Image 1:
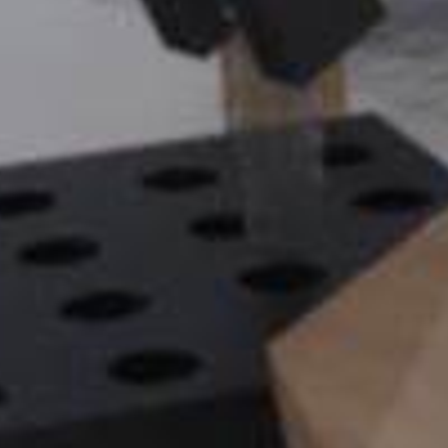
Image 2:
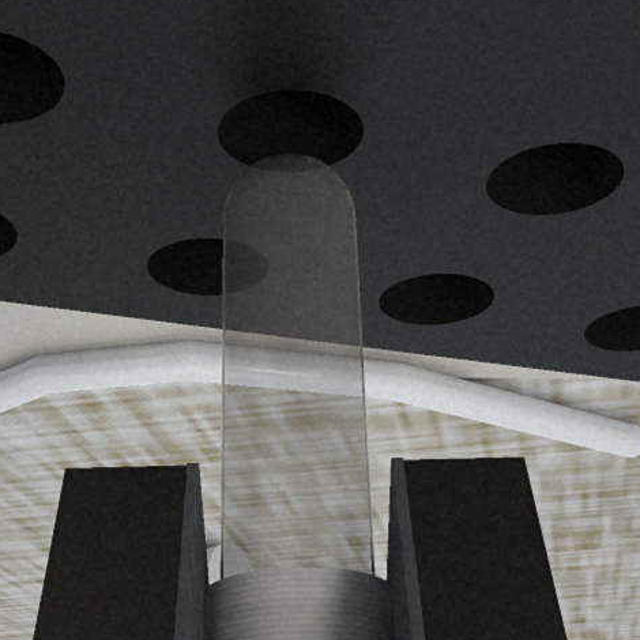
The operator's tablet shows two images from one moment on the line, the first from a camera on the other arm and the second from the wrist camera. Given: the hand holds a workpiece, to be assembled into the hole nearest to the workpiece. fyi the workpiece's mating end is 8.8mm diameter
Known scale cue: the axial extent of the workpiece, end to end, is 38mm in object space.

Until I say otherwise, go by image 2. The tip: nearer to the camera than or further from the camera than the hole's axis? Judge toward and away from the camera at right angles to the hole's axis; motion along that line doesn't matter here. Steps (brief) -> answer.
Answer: Image 2: tip at [288, 164], hole at [290, 133]
Image 1: tip at [287, 258], hole at [281, 277]
Let g be the gap along the axis, d the offset away from image 2's camera, and s the offset to the right in image 2
s ≈ -0.2 mm
In image 2 it looks 2.1 mm out along the axis: 0.83 g + 0.56 d = 2.1
In image 1 it looks 0.7 mm across the axis (right is positive): 0.8 d - 0.6 s = 0.7
Solving: g = 2.0 mm, d = 0.7 mm
So: further
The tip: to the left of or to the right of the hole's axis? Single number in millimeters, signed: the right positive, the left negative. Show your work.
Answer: Tip at [288, 164], hole at [290, 133]
Gap along the axis ≈ 2.1 mm
Pushed straight in, it lands at [287, 139]
Its miss has a component of 2.9 px to the left
Scale that way ≈ 14.51 px/mm
Offset = 2.9 / 14.51 = 0.2 mm
So: -0.2
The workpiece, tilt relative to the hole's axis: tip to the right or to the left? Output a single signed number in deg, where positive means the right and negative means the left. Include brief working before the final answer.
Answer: Tip at [288, 164]
30 mm back along its center line: [298, 616]
If it were straight, that would be at [298, 616]
The difference has a component of 0.1 px to the right
At about 17.9 px/mm, that's 0.1 / 17.9 = 0.0 mm
Its tail end leans asin(0.0 / 30) = 0° that way
So: 0
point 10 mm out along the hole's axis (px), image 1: [277, 191]
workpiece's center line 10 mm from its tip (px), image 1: [281, 172]
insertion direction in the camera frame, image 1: [0.05, 0.98, 0.21]
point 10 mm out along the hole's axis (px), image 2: [293, 261]
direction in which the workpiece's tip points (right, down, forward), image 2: [-0.03, -0.86, 0.51]
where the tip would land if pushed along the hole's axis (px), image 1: [288, 276]
